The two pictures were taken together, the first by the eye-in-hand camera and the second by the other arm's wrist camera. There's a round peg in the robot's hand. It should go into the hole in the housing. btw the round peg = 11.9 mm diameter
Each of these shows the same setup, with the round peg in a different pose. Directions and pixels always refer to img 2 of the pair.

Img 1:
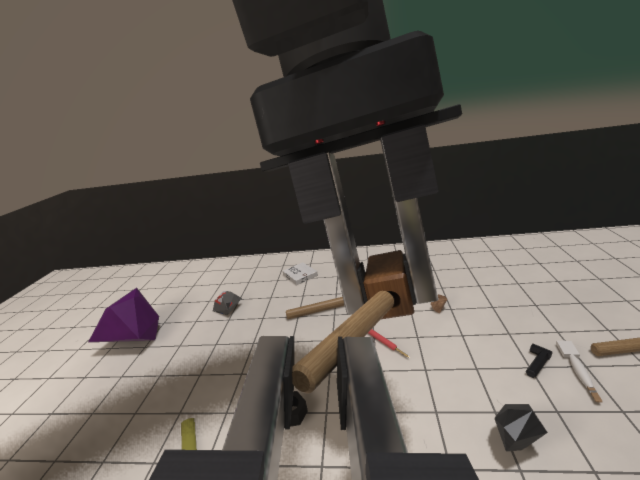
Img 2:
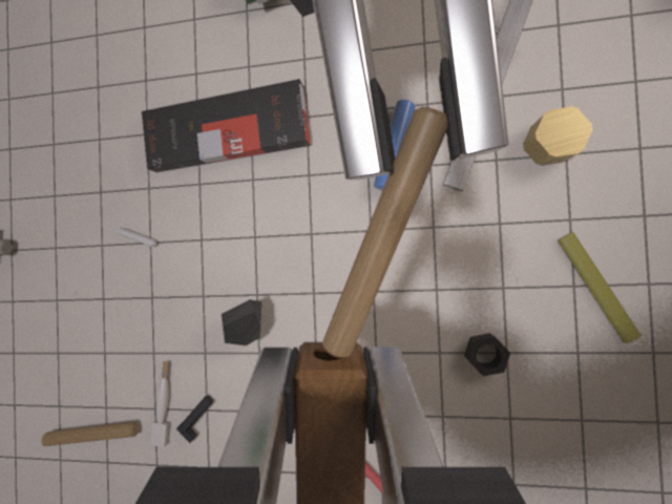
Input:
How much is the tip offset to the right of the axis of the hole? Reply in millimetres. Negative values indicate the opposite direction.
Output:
3
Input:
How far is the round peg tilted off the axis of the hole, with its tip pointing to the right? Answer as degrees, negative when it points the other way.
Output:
-20
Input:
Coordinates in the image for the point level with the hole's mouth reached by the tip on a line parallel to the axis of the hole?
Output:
(335, 355)

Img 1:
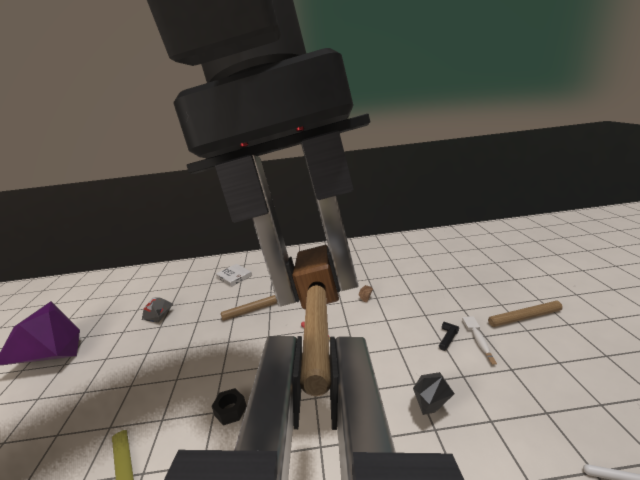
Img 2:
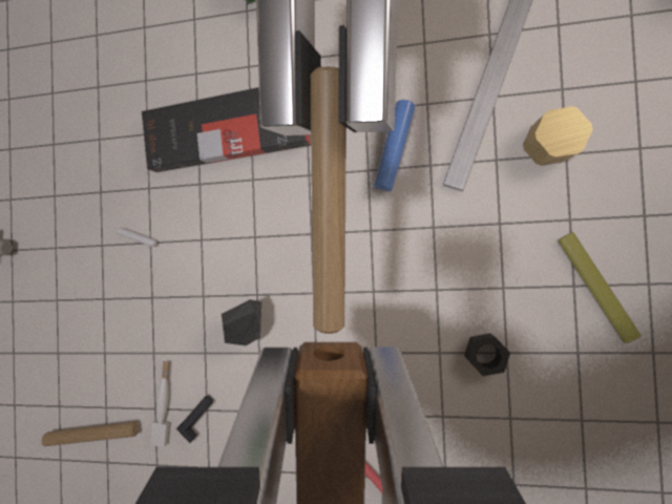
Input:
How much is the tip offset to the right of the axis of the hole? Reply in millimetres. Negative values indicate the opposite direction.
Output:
0
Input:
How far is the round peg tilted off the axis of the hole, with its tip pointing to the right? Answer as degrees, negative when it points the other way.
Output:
0
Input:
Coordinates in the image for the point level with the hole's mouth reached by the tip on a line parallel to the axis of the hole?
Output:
(328, 355)

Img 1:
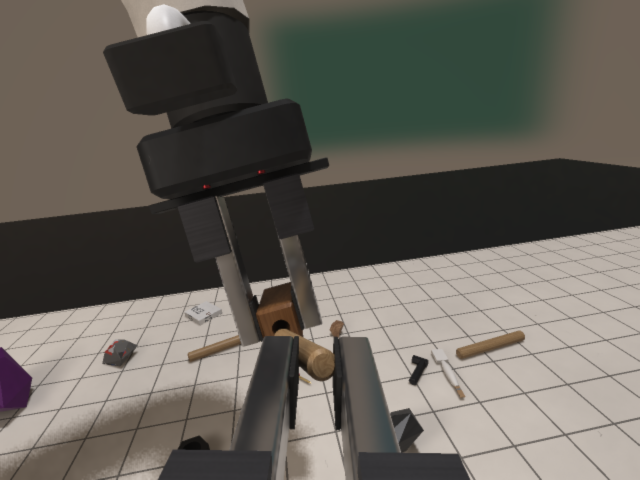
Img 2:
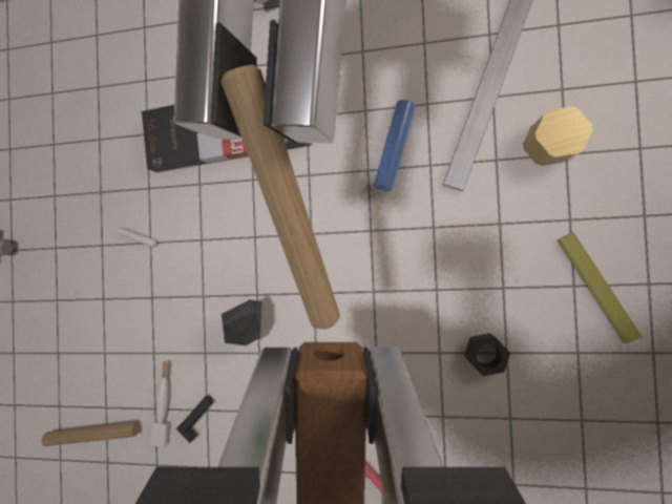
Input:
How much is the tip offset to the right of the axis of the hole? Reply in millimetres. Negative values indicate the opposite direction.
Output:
-1
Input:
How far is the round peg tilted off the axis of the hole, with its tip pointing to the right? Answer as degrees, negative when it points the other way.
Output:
16
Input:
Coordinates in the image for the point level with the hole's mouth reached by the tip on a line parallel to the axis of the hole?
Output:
(326, 350)

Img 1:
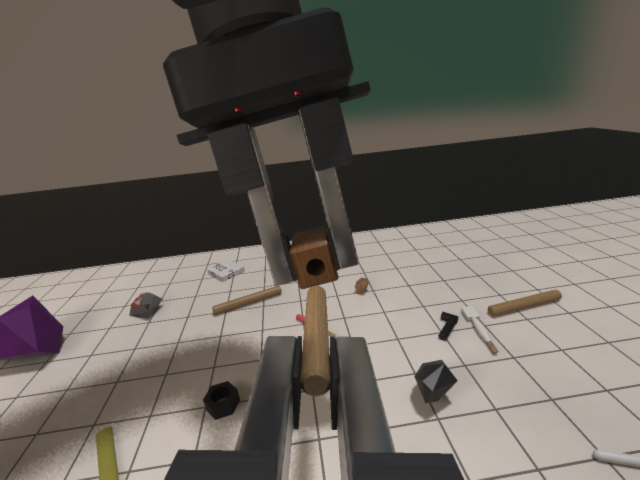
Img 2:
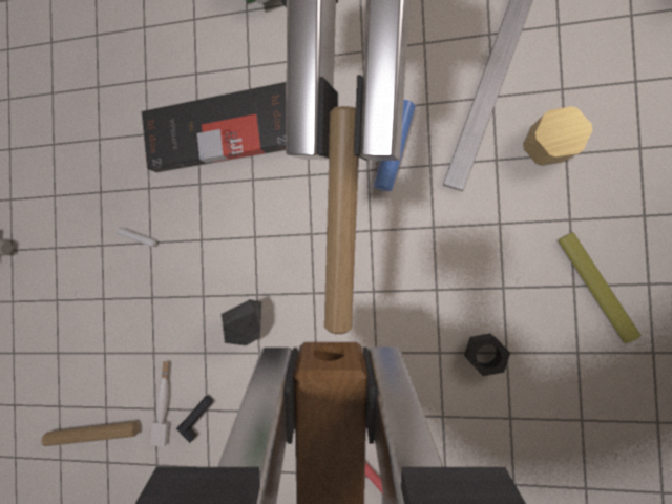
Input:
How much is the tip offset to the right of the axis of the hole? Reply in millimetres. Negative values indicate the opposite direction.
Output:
4
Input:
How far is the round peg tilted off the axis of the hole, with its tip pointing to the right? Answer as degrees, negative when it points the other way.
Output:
-2
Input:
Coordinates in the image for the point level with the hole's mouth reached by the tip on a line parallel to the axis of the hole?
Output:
(337, 336)

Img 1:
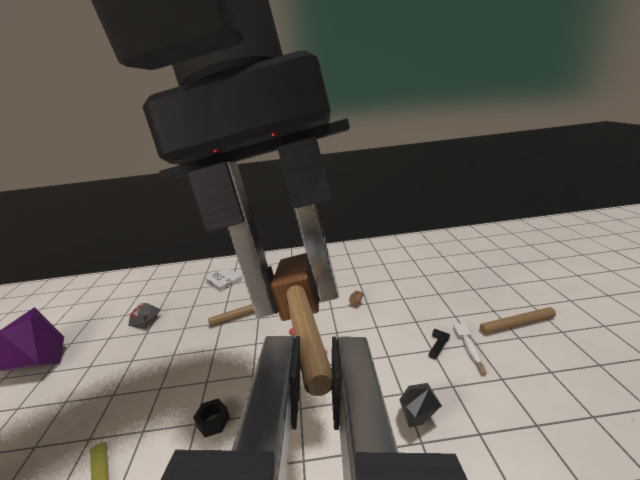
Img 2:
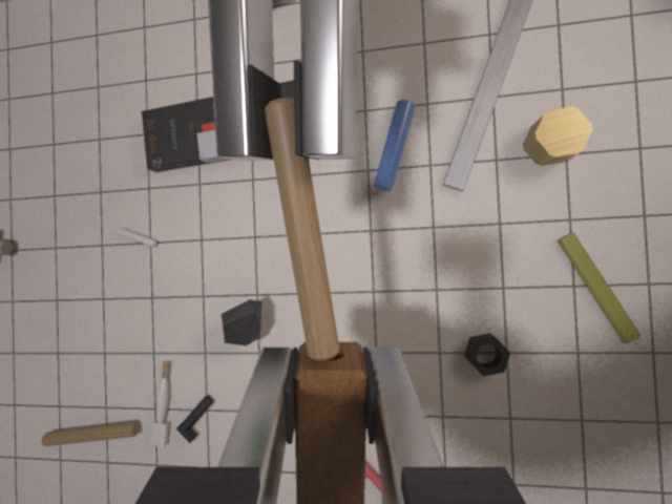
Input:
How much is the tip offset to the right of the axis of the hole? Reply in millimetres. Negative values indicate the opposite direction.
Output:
-2
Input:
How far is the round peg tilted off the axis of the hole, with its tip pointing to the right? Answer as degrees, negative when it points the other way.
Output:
9
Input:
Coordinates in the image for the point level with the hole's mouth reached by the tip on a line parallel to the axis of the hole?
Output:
(324, 360)

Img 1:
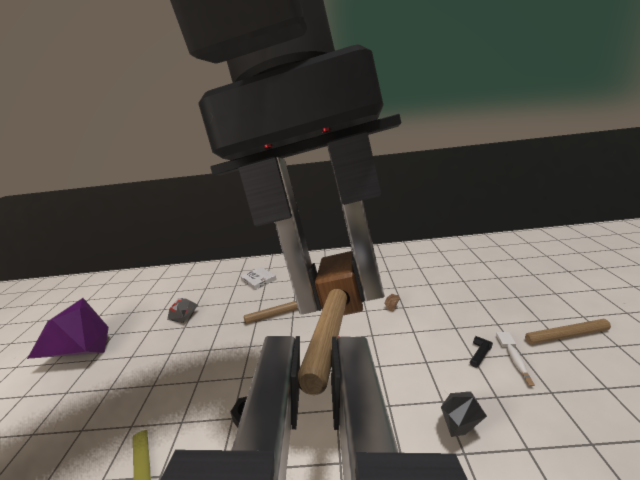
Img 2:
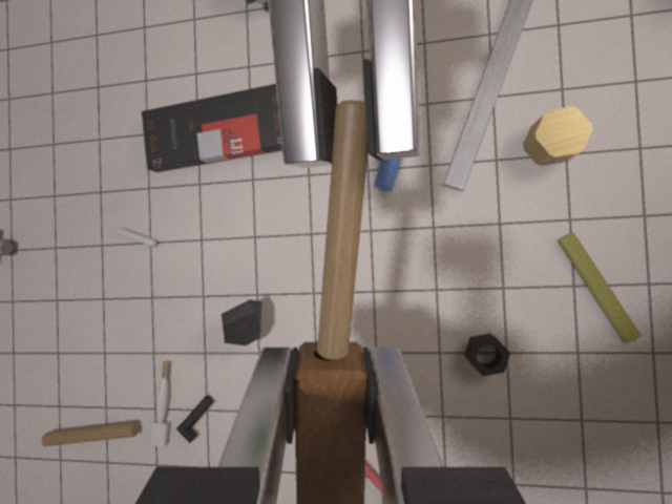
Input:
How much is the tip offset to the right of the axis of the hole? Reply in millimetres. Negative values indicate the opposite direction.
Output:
1
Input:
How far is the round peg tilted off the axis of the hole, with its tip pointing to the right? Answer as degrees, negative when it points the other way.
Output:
-5
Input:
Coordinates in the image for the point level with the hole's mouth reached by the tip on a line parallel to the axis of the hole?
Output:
(332, 355)
